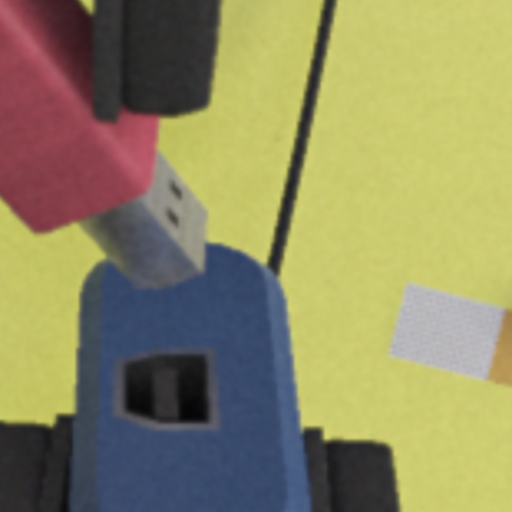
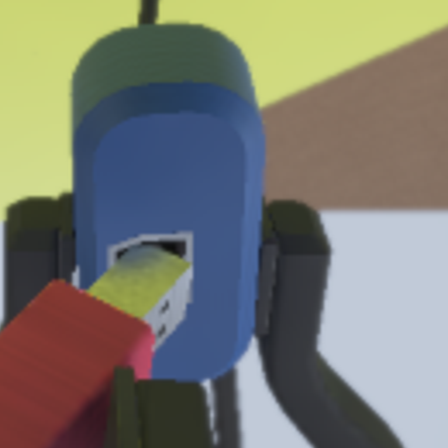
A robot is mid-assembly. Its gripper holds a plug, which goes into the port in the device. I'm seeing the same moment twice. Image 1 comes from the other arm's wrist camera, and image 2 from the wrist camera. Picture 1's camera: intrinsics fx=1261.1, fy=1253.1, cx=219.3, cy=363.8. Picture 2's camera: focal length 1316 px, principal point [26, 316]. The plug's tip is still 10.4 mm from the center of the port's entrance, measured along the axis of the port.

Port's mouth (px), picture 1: [166, 388]
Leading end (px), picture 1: [173, 256]
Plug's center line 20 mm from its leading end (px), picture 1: [45, 107]
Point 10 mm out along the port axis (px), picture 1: [170, 313]
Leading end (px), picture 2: [160, 276]
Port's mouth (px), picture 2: [150, 270]
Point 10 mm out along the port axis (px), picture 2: [156, 324]
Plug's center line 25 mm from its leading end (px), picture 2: [29, 416]
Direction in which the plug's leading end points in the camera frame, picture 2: [0.57, -0.56, 0.60]
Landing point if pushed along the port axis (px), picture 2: [154, 220]
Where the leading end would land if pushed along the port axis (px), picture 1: [169, 334]

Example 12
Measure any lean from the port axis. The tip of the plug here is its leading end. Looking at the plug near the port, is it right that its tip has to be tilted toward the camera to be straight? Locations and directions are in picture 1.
Yes

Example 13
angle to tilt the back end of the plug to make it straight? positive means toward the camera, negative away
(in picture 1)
-3°

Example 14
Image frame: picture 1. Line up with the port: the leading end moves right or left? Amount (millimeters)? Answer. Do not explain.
0.0 mm

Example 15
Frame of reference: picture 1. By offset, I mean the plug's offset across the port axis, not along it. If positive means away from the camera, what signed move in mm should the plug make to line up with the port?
-7.3 mm

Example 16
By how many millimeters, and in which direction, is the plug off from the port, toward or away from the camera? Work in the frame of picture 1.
7.3 mm away from the camera

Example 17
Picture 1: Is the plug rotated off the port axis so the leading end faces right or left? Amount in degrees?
Right, 34°

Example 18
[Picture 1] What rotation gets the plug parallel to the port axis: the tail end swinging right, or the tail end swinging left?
Right
